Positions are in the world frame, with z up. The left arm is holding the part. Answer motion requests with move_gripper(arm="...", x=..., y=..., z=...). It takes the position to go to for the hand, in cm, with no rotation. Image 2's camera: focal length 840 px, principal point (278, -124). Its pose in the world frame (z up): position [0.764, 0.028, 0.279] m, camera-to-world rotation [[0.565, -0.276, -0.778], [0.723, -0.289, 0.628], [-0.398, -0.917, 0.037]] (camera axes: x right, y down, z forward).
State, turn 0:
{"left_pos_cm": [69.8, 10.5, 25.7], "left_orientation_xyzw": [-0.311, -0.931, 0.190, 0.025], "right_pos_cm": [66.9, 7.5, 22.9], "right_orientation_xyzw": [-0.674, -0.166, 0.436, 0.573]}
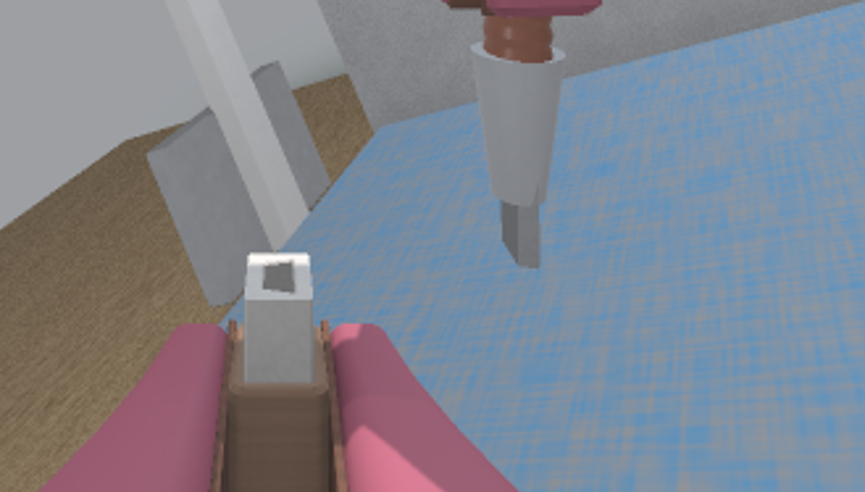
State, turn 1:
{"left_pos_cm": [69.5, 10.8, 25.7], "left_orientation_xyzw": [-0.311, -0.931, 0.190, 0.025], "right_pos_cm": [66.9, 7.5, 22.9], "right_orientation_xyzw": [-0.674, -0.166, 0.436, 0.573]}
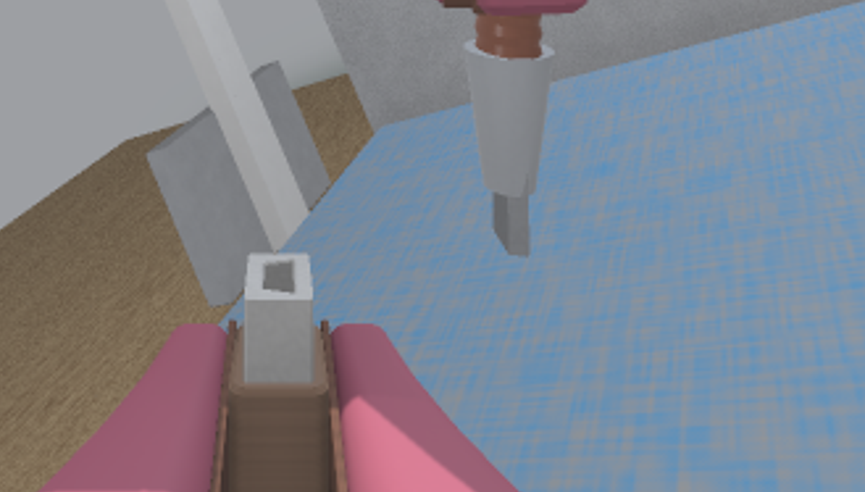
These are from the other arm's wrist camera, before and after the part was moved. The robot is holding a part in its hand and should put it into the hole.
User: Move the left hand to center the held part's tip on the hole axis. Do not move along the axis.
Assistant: move_gripper(arm="left", x=68.7, y=8.2, z=26.9)

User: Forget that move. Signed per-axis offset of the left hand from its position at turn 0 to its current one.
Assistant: [-0.3, 0.3, 0.0]
